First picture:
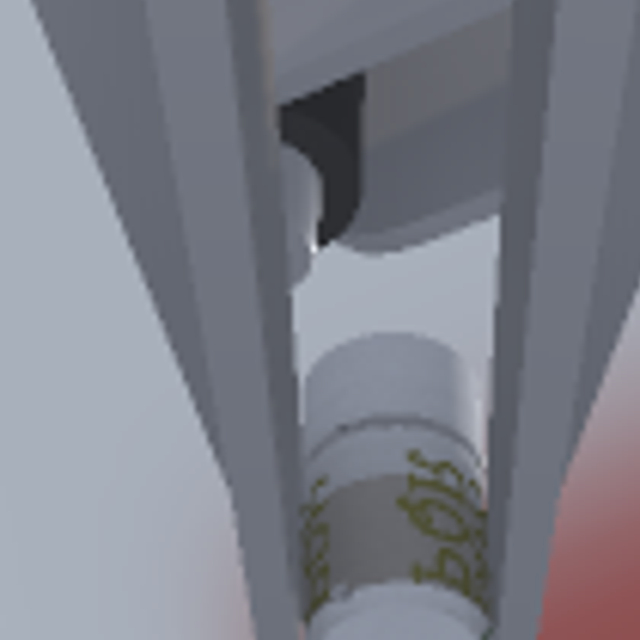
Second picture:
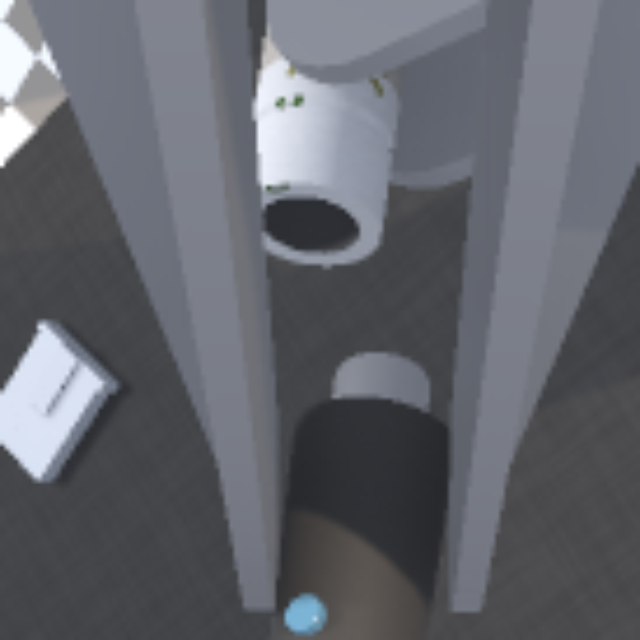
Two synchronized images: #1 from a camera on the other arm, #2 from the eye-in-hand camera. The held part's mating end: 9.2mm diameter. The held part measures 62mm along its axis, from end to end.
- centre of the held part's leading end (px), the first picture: (255, 253)
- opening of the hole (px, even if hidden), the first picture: (390, 399)
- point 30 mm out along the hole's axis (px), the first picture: (380, 116)
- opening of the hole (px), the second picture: (310, 225)
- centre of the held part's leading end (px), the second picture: (383, 378)
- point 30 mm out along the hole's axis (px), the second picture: (267, 524)
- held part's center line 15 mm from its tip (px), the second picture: (364, 518)
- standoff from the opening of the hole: 11 mm
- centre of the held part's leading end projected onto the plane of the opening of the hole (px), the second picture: (397, 274)
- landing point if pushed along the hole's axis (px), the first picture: (255, 363)
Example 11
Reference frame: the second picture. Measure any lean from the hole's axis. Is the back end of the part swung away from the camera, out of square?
No
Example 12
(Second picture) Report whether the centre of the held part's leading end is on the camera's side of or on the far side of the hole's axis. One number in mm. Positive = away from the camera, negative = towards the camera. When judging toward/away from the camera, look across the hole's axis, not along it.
6
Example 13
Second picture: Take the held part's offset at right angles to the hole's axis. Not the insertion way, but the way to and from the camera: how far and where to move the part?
6 mm closer to the camera
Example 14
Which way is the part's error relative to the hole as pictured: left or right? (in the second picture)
Right
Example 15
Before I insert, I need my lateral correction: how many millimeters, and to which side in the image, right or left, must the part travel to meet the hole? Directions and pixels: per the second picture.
9 mm, left
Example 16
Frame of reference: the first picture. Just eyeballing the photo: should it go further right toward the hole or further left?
It should go further right.
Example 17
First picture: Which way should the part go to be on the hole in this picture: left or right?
right
